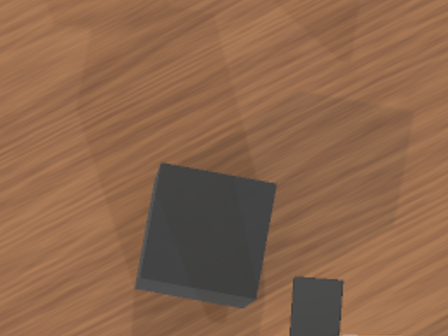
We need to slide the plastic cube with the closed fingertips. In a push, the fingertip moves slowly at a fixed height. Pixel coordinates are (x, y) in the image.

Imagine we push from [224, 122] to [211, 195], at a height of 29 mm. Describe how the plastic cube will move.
It slides along with almost no turn.
